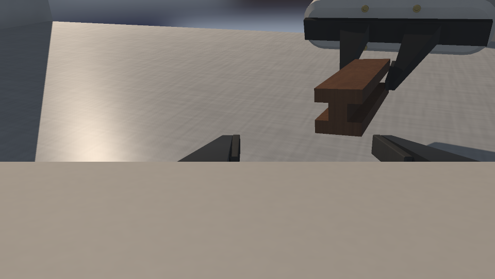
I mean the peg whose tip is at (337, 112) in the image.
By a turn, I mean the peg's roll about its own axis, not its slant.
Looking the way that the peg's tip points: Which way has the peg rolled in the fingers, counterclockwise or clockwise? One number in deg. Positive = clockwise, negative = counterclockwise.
4
